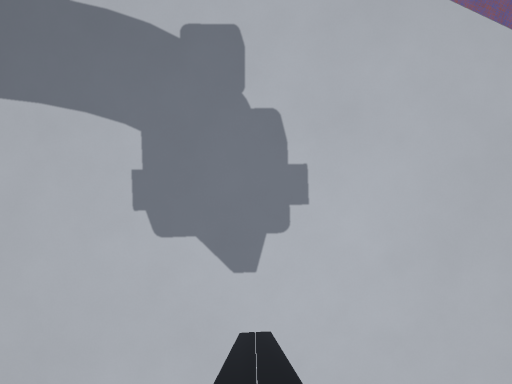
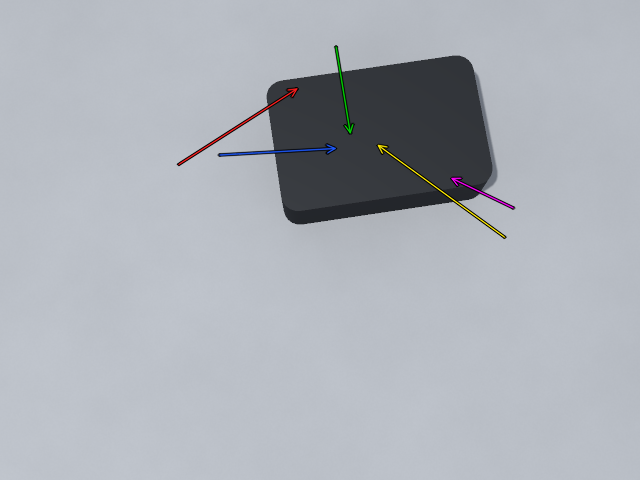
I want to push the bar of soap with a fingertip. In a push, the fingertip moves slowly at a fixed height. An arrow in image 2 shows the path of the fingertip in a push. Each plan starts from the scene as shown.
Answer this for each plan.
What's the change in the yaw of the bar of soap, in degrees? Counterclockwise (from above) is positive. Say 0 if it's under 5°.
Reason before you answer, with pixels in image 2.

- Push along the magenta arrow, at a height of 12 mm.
Center of mass: (376, 141)
Path: (513, 207) to (452, 178)
The line of the push goes through the center of mass.
That leaves almost no lever to turn it.
Answer: 0

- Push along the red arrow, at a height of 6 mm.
Center of mass: (376, 141)
Path: (178, 164) to (296, 89)
Looking along the push, its line passes 43 mm left of the center of mass.
Pushing on the left turns it clockwise.
Answer: -15
